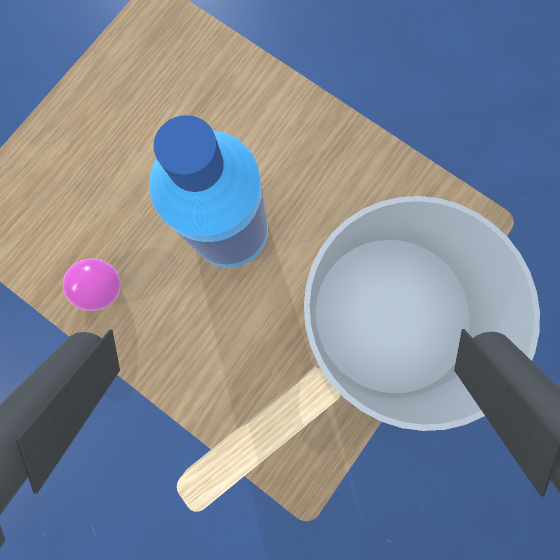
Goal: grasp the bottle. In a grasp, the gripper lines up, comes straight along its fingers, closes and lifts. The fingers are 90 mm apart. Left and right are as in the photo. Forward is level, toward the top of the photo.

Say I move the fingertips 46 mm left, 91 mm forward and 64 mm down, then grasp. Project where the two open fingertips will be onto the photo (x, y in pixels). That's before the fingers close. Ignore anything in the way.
[87, 145] and [282, 143]

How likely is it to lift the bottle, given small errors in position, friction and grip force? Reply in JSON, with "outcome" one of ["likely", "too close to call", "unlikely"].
{"outcome": "likely"}

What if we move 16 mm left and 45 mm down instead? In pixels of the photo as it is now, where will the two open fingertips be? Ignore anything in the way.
[126, 345] and [363, 345]

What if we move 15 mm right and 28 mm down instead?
[197, 347] and [466, 347]

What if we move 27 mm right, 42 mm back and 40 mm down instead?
[236, 468] and [494, 469]

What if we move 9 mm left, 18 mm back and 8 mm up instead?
[59, 428] and [437, 429]
